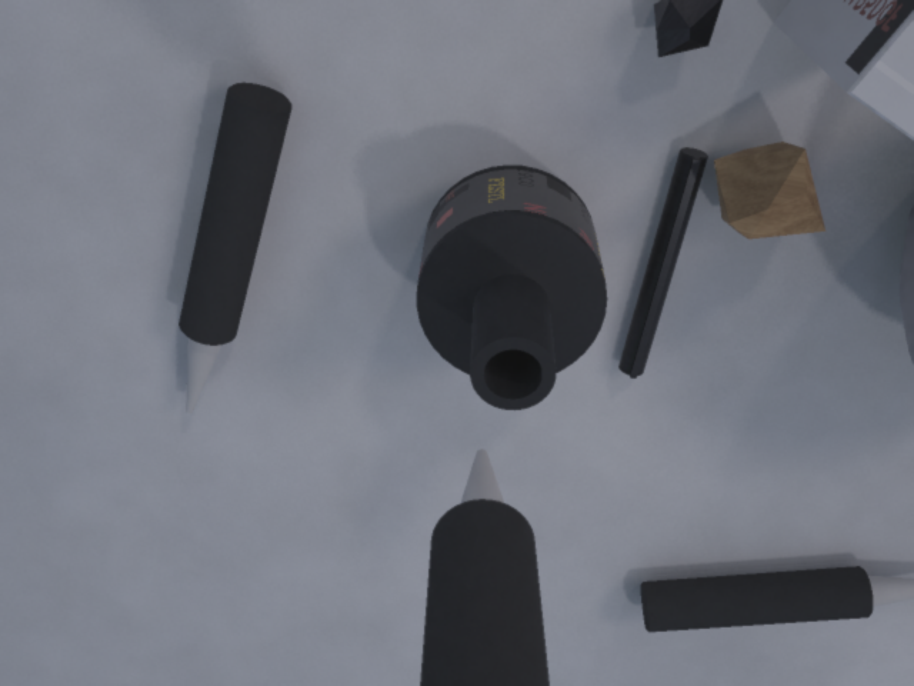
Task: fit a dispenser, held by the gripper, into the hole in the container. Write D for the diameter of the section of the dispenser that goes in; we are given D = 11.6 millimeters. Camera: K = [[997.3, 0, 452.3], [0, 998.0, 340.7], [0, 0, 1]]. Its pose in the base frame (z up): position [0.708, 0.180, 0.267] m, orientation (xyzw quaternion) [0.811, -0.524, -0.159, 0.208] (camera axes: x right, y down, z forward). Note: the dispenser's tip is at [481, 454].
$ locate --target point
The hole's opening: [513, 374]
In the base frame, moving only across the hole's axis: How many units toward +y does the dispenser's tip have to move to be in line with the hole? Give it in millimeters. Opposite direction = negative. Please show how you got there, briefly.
Move to the right ≈ 6.9 mm, along [0.42, -0.91, 0.00]
Move further from the camera ≈ 6.0 mm, along [-0.91, -0.42, 0.00]
y: 6.9 × -0.91 + 6.0 × -0.42 = -8.8 mm
Final answer: -8.8
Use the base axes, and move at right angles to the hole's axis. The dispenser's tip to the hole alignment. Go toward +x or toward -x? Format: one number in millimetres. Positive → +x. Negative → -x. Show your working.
Move to the right ≈ 6.9 mm, along [0.42, -0.91, 0.00]
Move further from the camera ≈ 6.0 mm, along [-0.91, -0.42, 0.00]
x: 6.9 × 0.42 + 6.0 × -0.91 = -2.6 mm
Final answer: -2.6
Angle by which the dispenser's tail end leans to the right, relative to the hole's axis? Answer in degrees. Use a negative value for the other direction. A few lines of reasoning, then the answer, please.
Leading end at [481, 454]
50 mm back along its center line: [483, 602]
If it were straight, that would be at [477, 640]
The difference has a component of 6.7 px to the right
At about 6.27 px/mm, that's 6.7 / 6.27 = 1.1 mm
Its tail end leans asin(1.1 / 50) = 1° that way, so its leading end points to the left
Final answer: 1
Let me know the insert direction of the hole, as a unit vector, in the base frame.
[0.00, 0.00, -1.00]
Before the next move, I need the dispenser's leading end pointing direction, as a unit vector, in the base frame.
[-0.15, -0.05, -0.99]
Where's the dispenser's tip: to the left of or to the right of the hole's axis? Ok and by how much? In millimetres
6.9 mm left
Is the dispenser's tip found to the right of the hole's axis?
No
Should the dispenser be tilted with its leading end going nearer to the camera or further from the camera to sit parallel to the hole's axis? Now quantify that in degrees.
9° nearer
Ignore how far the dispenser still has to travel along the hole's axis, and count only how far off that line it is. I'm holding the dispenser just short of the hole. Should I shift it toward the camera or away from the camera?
I should shift it away from the camera.
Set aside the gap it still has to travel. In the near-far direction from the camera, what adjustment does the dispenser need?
Move it farther from the camera.
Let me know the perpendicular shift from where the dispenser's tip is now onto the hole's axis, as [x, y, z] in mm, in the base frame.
[-2.5, -8.8, 0.0]
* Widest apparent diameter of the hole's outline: 59 px
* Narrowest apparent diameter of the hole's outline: 49 px
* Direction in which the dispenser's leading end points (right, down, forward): [0.02, -0.36, 0.93]
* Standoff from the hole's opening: 40.0 mm
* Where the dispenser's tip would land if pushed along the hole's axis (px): [484, 353]
